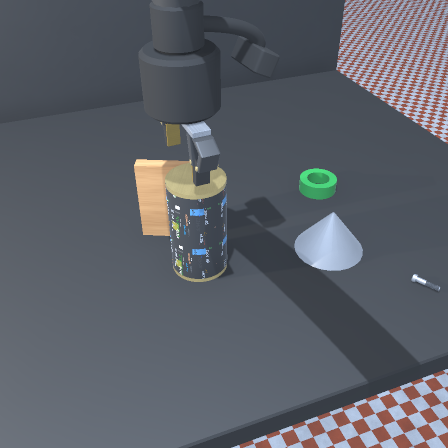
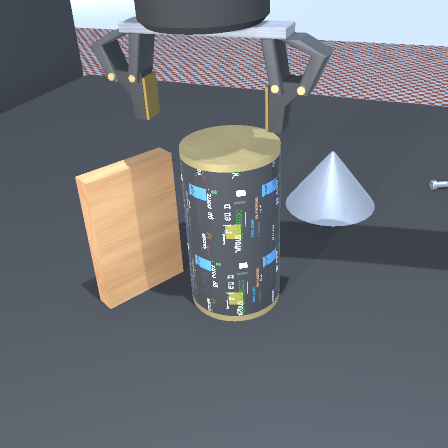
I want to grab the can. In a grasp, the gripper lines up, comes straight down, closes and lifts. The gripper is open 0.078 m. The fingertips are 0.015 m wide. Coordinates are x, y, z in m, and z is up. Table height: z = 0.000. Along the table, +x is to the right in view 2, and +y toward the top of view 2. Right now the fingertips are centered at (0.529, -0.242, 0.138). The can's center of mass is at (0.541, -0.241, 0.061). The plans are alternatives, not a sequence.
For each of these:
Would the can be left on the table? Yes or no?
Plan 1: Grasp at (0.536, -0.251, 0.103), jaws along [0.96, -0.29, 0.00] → No
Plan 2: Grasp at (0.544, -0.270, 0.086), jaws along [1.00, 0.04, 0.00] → Yes
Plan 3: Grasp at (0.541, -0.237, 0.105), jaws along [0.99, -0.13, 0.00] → No
